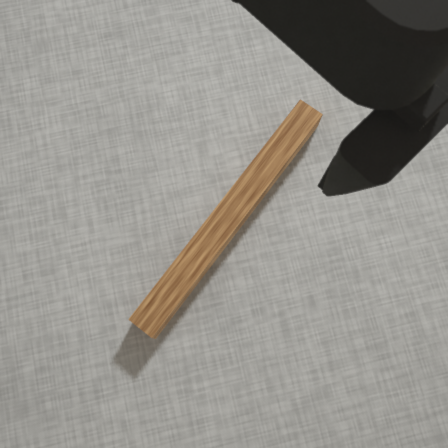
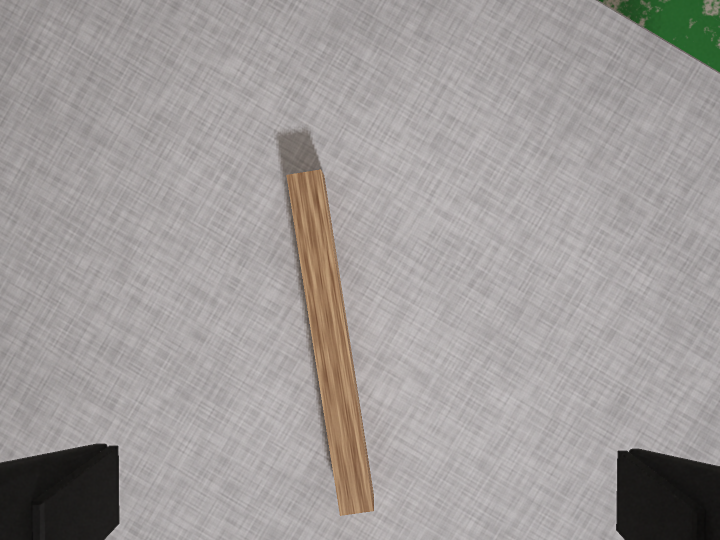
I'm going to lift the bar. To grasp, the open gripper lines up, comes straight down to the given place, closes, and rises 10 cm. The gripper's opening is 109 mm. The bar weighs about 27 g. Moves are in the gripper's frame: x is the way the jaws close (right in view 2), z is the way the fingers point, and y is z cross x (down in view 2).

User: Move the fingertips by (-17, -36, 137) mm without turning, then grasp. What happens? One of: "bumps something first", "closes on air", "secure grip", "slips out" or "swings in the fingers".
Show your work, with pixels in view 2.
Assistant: Open fingertips: (224, 286) and (444, 287)
Their height above the table: 5 mm
Way in: clear.
The fingers overlap it by 11 mm from their tips.
Width at the pads: 17 mm
Once gripped, the pads press on it head-on.
Weight: about 27 g
Center of mass: (331, 341), 26 mm horizontally from the middle of where it's gripped
The pads can hold that.
Answer: secure grip

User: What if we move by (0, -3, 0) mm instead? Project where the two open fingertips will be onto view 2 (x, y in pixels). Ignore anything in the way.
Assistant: (119, 472) and (615, 478)

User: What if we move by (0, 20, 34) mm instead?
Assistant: (179, 498) and (556, 502)
